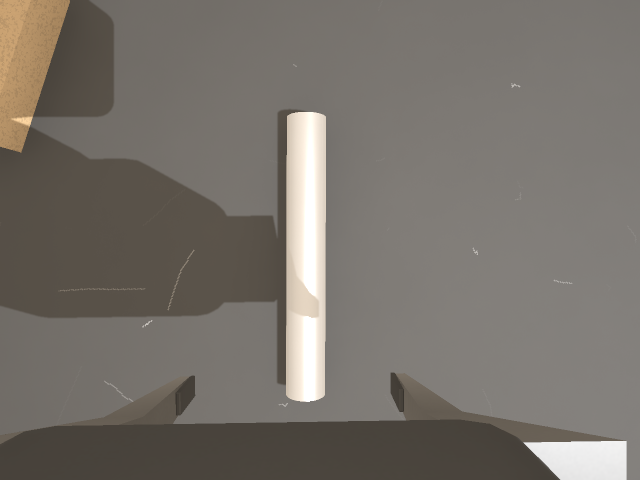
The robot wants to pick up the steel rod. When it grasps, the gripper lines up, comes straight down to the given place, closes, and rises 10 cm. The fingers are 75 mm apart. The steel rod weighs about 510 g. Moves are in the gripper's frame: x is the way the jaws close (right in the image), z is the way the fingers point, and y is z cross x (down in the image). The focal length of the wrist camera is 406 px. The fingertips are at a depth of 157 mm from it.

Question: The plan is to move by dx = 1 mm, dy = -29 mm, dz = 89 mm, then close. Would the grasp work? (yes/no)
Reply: yes

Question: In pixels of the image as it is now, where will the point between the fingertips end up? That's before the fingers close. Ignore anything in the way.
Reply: (302, 282)

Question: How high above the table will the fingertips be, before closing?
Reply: 4 mm

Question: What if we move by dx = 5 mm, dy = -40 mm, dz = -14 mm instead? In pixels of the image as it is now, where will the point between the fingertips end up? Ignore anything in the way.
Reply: (302, 285)

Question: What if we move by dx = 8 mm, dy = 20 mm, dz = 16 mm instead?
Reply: (314, 417)

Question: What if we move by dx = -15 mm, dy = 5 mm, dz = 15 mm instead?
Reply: (258, 383)

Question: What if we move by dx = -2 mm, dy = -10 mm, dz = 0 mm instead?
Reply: (286, 357)
